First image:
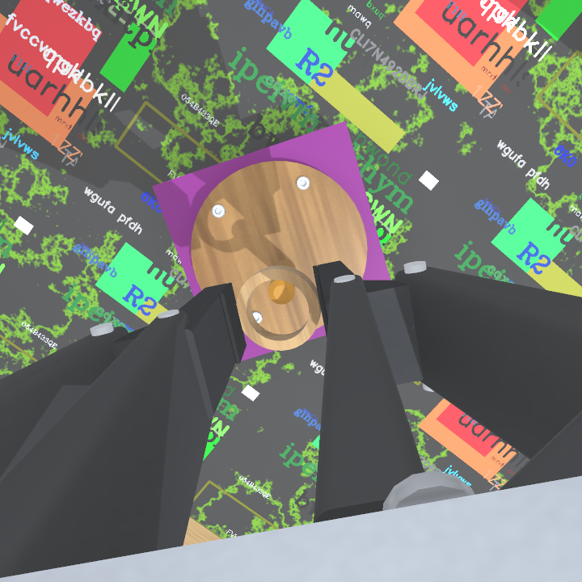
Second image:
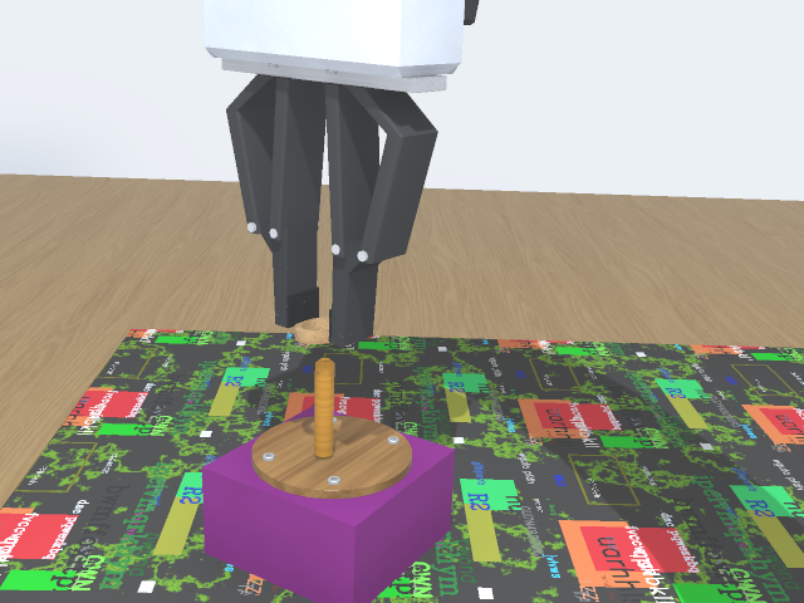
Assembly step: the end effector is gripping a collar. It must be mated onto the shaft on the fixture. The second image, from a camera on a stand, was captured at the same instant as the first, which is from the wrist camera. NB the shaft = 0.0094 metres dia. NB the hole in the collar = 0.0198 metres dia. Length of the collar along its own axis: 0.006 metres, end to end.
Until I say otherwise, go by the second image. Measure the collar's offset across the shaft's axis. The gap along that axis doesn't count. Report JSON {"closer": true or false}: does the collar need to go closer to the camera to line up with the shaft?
{"closer": false}
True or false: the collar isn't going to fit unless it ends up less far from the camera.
False
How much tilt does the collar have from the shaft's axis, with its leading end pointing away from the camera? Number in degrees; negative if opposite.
-5
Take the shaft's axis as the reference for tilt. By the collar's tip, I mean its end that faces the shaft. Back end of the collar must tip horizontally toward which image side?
Right
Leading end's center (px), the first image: (280, 305)
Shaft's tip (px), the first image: (281, 292)
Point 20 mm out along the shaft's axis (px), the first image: (278, 306)
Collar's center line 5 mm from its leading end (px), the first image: (277, 309)
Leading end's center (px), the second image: (323, 336)
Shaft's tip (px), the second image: (324, 360)
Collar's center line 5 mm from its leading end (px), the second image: (322, 326)
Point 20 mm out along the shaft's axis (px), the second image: (325, 320)
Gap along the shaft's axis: 12.5 mm
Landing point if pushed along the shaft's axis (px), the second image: (322, 360)
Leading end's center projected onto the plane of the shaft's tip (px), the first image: (282, 297)
